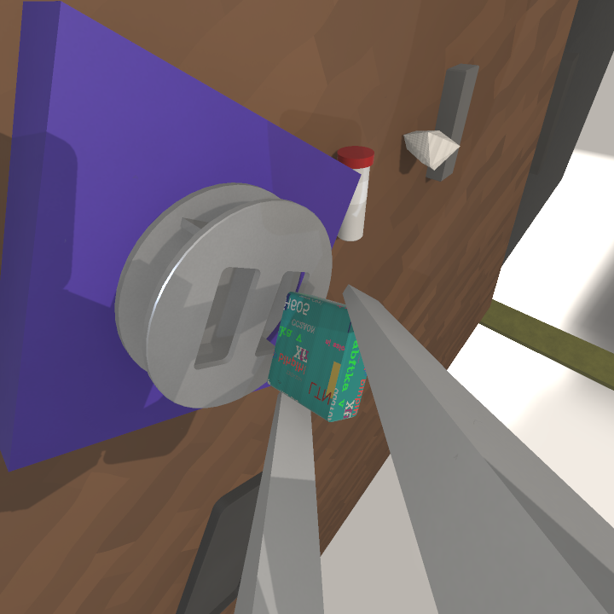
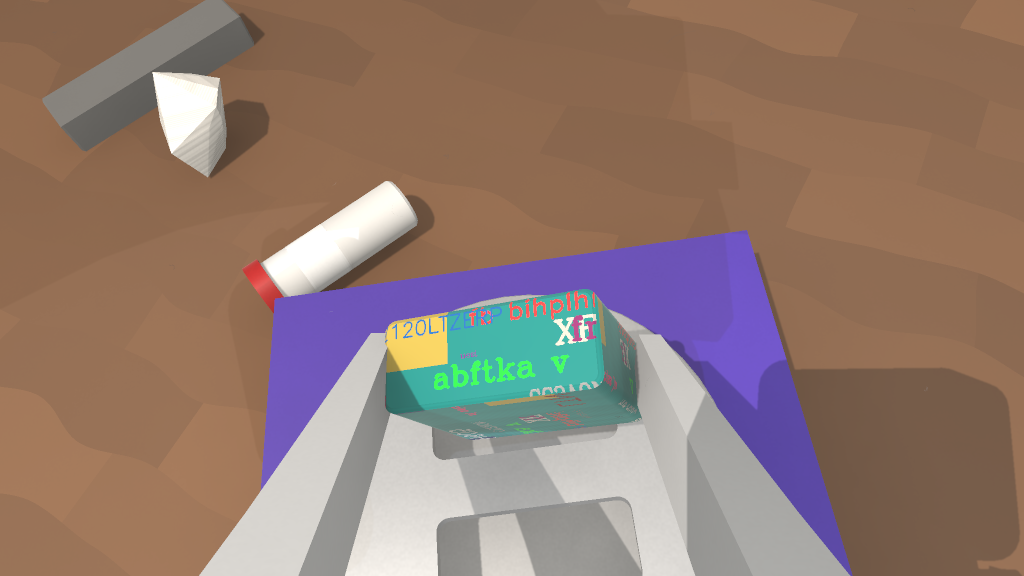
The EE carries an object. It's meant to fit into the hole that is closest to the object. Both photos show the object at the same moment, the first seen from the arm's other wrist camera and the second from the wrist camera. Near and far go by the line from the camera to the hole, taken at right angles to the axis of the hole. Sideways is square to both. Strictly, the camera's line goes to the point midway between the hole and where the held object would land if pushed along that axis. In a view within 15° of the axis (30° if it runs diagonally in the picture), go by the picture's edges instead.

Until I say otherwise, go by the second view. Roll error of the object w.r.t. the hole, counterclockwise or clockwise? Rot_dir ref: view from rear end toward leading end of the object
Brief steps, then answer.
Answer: Across its leading end, its midline runs from (547,356) to (552,427)
Matched to the hole, that would run from (544,356) to (555,427)
So it's rolled about 5° clockwise
Answer: Clockwise

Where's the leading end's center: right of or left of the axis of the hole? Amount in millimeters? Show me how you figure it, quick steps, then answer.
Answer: Leading end at (549,391), hole at (521,410)
Gap along the axis ≈ 8.4 mm
Pushed straight in, it lands at (552,405)
Its miss has a component of 31.5 px right
Scale that way ≈ 4.48 px/mm
Offset = 31.5 / 4.48 = 7.0 mm
Answer: Right, 7.0 mm

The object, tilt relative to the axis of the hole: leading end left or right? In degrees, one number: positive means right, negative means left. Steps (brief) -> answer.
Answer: Leading end at (549,391)
30 mm back along its center line: (498,359)
If it were straight, that would be at (536,328)
The difference has a component of 44.9 px left
At about 5.58 px/mm, that's 44.9 / 5.58 = 8.0 mm
Its rear end leans asin(8.0 / 30) = 15° that way, so its leading end points right
Answer: 15

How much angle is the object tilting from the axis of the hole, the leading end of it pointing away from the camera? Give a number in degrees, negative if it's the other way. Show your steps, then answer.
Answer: Leading end at (549,391)
30 mm back along its center line: (498,359)
If it were straight, that would be at (536,328)
The difference has a component of 17.4 px towards the camera
At about 5.01 px/mm, that's 17.4 / 5.01 = 3.5 mm
Its rear end leans asin(3.5 / 30) = 7° that way, so its leading end points away from the camera
Answer: 7

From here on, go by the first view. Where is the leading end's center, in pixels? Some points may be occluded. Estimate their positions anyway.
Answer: (290,338)

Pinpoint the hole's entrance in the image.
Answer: (282,314)

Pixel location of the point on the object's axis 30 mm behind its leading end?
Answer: (344,362)

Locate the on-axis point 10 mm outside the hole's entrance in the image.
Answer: (298,326)

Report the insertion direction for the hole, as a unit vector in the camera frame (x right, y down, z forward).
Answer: [-0.72, -0.46, 0.52]

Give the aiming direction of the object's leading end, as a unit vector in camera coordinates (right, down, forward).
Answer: [-0.69, -0.22, 0.69]

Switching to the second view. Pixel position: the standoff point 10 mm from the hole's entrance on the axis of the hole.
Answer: (516,393)

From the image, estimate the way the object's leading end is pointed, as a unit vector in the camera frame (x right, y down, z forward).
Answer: [0.35, 0.31, 0.88]

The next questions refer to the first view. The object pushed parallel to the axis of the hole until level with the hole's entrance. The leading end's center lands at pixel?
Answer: (277,328)

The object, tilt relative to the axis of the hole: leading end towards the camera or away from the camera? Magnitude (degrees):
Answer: Away, 14°

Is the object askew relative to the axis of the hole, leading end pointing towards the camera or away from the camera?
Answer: Away

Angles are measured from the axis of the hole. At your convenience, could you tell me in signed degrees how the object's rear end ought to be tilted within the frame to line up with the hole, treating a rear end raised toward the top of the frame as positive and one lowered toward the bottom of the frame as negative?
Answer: -9°

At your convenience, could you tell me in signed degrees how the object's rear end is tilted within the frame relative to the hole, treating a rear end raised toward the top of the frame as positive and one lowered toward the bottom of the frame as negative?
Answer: +9°
